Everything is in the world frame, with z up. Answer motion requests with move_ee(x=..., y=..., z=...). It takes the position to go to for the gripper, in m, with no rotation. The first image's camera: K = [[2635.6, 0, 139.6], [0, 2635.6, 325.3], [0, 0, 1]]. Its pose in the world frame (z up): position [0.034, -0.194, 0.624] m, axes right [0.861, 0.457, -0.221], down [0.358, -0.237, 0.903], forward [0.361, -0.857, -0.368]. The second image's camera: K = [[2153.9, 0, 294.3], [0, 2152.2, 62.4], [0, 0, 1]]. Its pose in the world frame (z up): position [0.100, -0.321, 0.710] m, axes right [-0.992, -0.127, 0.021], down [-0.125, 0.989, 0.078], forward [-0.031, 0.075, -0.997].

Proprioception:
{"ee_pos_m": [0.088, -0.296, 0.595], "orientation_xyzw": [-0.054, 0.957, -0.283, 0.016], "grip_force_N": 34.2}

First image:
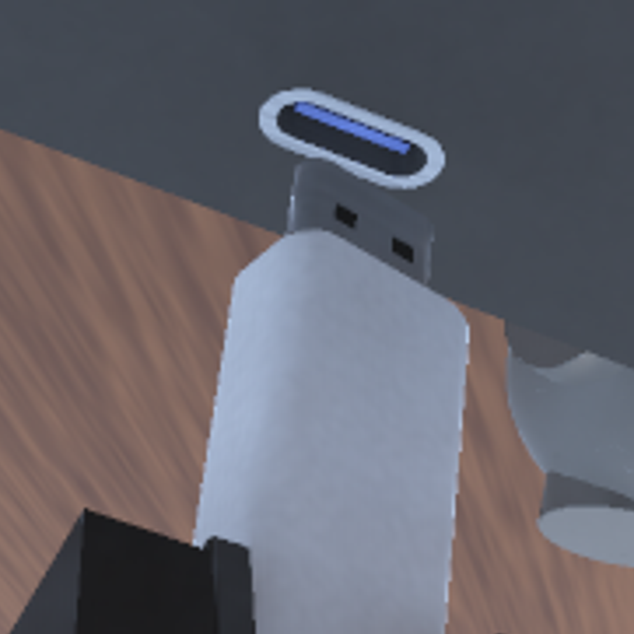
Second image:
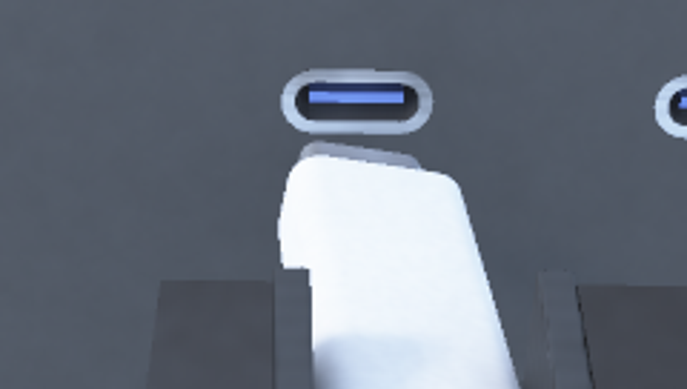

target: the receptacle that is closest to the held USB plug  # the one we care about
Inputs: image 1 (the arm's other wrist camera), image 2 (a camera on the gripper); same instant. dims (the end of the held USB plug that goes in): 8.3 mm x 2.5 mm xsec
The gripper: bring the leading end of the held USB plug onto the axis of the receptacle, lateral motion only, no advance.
move_ee(x=0.088, y=-0.298, z=0.596)
